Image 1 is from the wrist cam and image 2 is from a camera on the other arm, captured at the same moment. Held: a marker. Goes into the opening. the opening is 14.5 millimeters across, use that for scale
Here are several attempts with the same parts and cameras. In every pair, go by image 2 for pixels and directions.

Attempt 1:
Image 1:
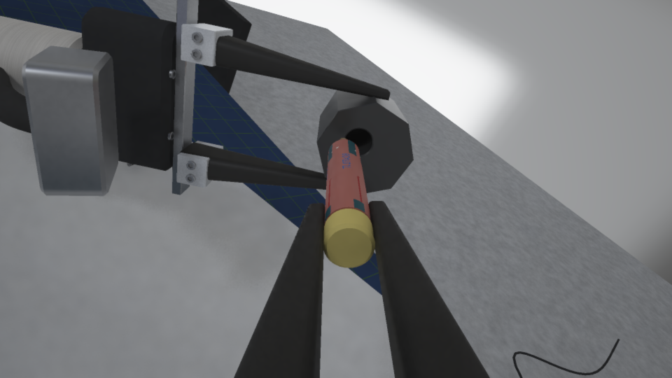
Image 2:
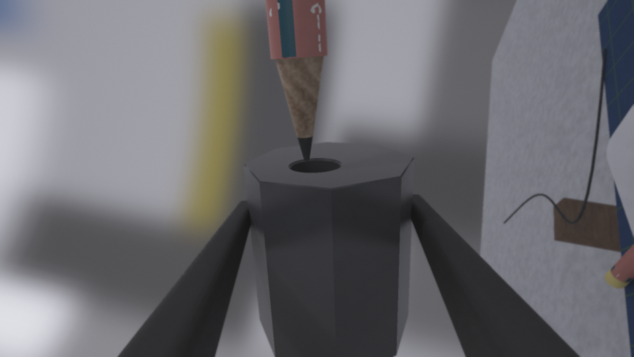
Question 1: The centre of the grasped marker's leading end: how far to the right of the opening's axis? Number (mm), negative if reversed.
-2.3
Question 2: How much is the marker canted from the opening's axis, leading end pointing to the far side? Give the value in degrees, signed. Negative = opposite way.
0

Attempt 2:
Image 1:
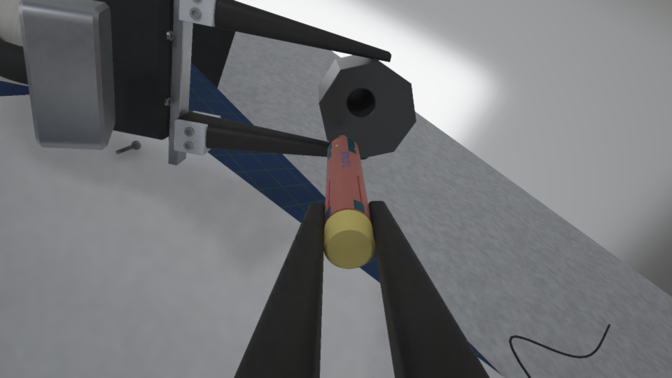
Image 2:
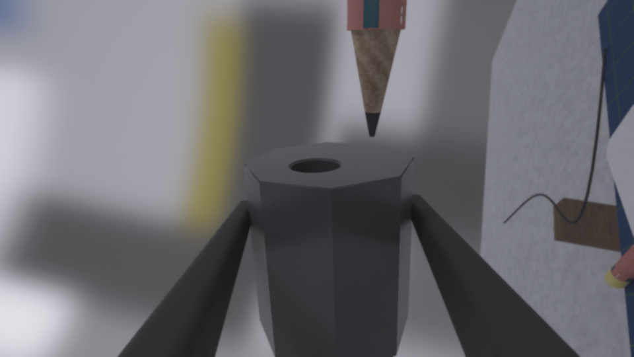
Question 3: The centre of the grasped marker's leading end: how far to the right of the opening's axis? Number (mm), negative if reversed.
15.8
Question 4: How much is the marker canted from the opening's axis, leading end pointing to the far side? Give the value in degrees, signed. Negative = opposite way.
2

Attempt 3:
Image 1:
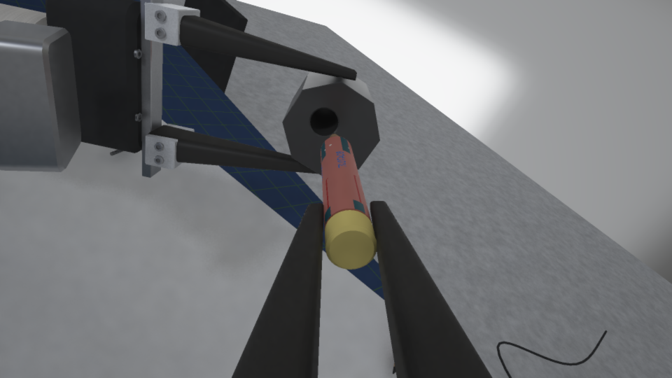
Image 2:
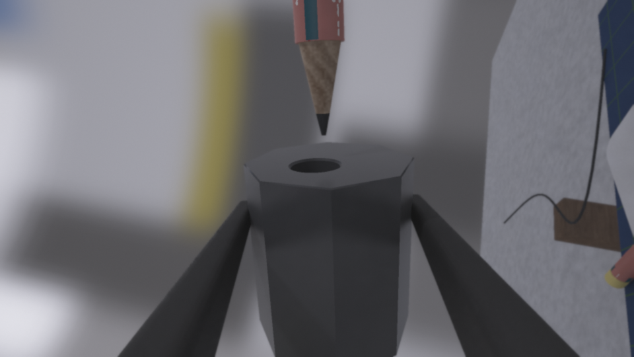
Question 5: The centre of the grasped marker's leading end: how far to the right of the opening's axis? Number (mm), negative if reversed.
2.8
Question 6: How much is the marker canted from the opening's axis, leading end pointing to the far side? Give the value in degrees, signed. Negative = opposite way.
-3

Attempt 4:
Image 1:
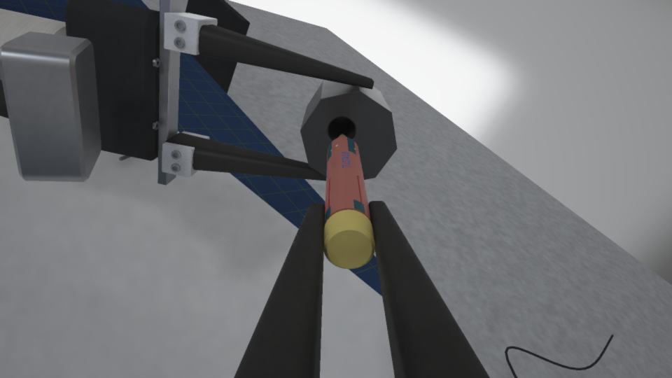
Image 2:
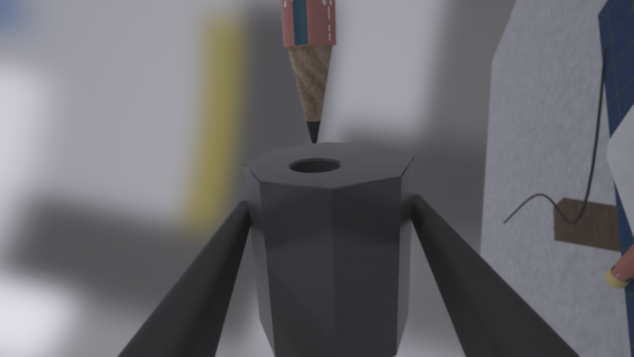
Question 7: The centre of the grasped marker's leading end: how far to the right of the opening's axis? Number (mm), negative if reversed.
0.0
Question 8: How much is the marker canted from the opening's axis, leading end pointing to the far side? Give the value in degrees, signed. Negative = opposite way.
0

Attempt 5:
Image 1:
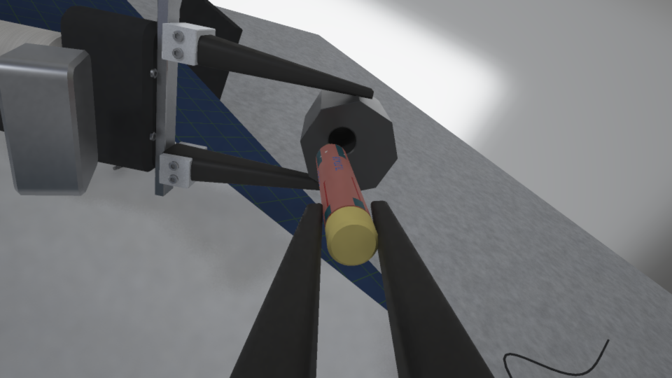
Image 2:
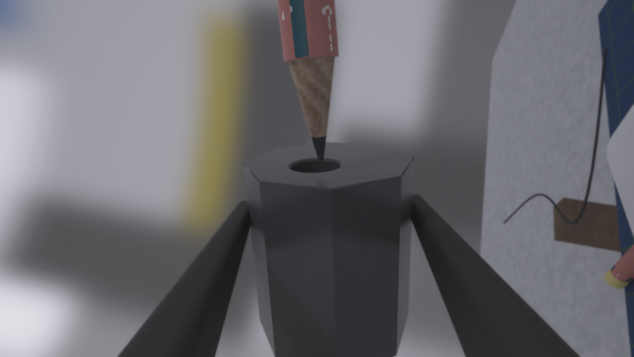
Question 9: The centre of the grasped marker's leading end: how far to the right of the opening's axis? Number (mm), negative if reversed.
1.7
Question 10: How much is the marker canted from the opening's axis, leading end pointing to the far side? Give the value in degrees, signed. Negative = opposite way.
-3
